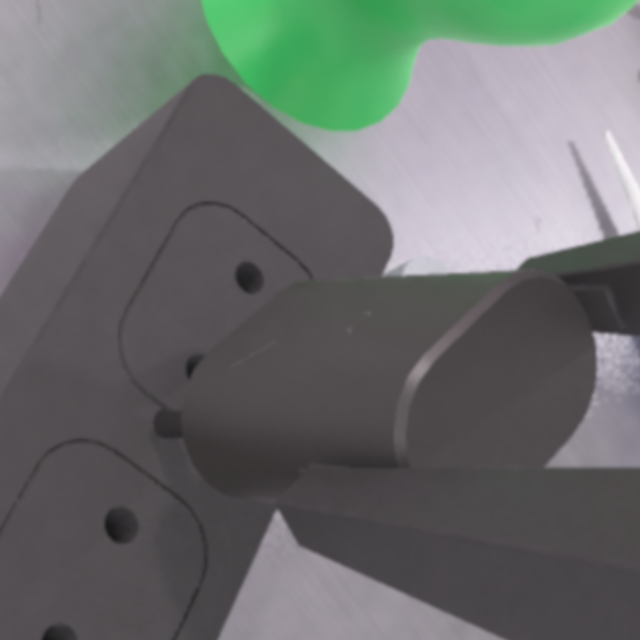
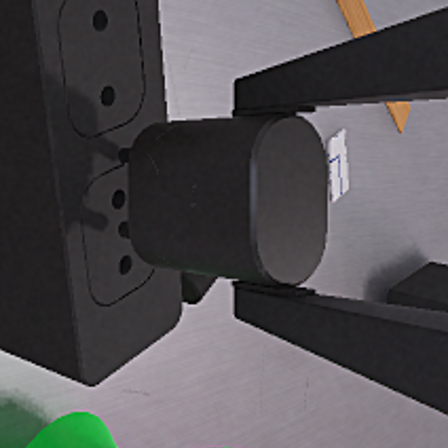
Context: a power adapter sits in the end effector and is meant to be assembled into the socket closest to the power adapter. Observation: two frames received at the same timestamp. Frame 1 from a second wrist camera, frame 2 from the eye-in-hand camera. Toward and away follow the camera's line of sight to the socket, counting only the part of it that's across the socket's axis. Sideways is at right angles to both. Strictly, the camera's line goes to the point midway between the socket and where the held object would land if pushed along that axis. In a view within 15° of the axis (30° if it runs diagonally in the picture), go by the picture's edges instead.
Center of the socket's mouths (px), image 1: (225, 323)
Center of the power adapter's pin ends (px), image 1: (208, 383)
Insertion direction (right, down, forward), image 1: [-0.54, 0.29, 0.79]
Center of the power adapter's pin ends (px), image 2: (123, 192)
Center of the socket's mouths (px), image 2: (122, 232)
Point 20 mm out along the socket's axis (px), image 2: (182, 247)
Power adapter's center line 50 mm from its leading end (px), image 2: (260, 199)
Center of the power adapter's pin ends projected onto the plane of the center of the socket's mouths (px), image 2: (115, 190)
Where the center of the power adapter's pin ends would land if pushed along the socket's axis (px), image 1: (198, 388)
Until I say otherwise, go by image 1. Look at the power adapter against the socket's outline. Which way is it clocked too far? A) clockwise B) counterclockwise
A
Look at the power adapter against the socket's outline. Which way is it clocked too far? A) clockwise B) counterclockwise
A
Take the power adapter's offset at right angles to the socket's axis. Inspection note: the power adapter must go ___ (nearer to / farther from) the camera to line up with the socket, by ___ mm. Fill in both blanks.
Farther from, 10.2 mm
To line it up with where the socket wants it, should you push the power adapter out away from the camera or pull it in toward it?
Push out
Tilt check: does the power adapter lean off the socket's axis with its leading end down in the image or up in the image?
Up
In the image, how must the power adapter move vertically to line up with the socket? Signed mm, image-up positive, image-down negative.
+6.7 mm
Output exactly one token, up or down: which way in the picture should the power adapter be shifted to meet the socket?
up
